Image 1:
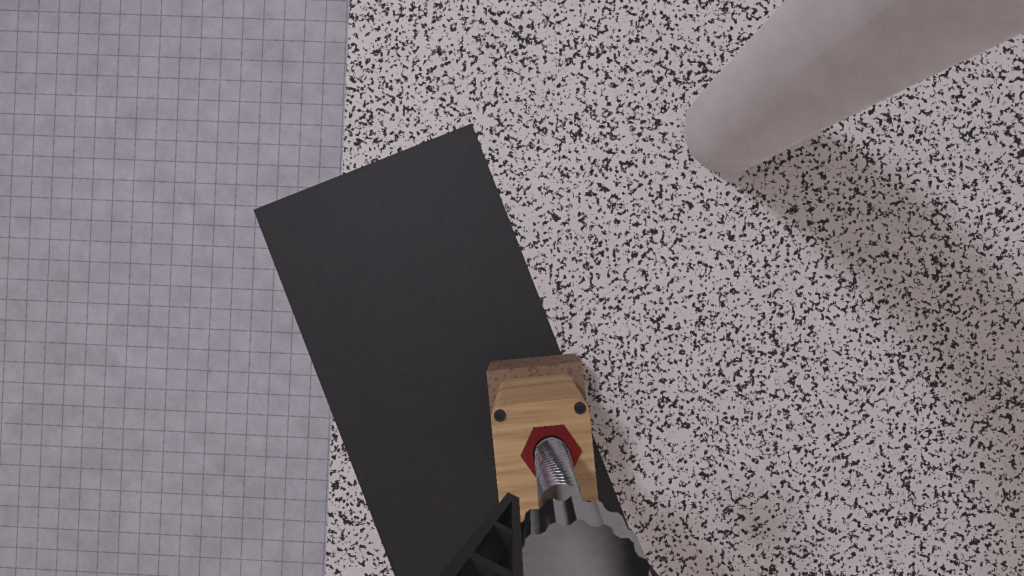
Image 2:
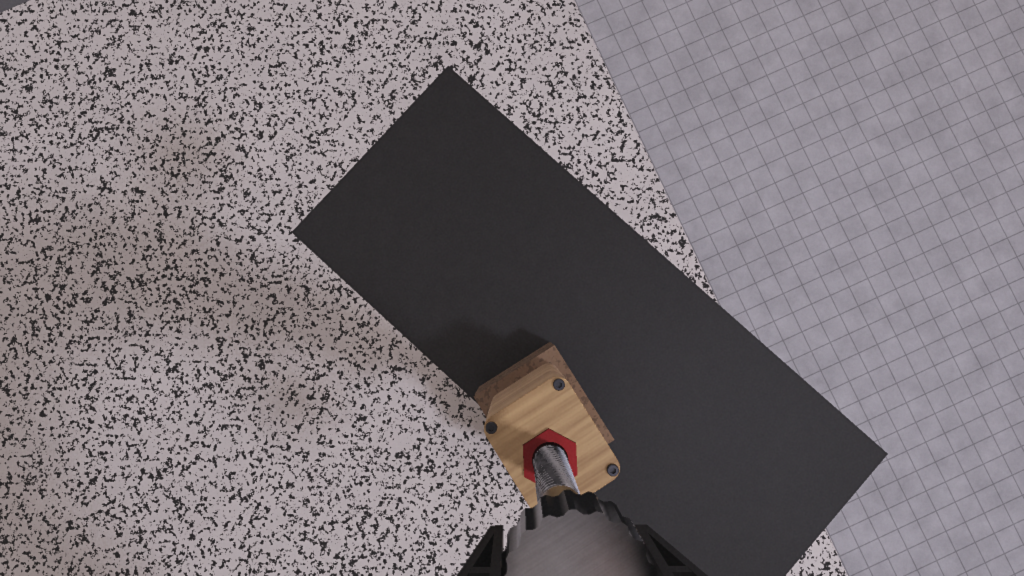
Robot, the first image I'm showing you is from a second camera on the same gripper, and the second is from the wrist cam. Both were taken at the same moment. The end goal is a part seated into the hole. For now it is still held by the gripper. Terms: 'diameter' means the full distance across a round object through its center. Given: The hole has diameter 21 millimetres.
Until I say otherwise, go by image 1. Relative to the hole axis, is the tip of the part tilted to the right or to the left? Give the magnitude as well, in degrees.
0 degrees

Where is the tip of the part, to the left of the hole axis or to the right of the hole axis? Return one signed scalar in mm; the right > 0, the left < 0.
0

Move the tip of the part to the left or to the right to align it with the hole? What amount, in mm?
0 mm

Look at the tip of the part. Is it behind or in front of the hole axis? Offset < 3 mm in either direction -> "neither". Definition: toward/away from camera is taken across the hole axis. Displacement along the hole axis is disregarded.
neither
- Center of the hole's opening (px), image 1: x=551, y=453
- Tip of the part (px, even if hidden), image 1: x=551, y=453
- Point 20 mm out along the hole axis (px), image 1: x=553, y=467
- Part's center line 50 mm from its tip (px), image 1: x=559, y=494
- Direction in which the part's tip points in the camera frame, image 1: [0.01, 0.00, 1.00]
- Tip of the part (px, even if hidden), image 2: x=550, y=461
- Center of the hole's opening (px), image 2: x=550, y=460
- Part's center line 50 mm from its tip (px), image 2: x=558, y=497
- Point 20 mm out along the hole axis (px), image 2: x=553, y=472
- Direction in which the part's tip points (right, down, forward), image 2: [0.00, 0.06, 1.00]
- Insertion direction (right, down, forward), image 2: [0.00, 0.06, 1.00]
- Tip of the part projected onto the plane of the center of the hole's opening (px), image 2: x=550, y=460
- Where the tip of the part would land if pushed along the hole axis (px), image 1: x=551, y=453
